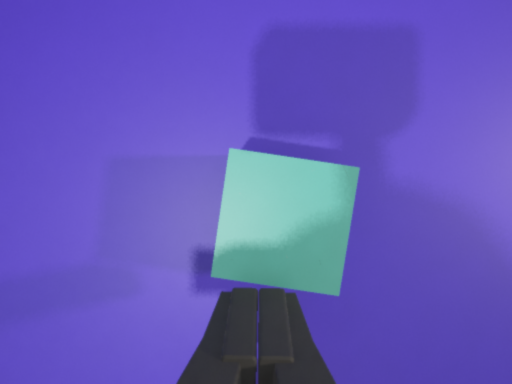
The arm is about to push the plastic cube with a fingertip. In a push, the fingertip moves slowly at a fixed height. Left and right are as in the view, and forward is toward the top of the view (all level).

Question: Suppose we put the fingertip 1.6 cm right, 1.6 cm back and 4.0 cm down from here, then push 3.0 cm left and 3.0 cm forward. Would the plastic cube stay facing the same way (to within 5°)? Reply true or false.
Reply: false
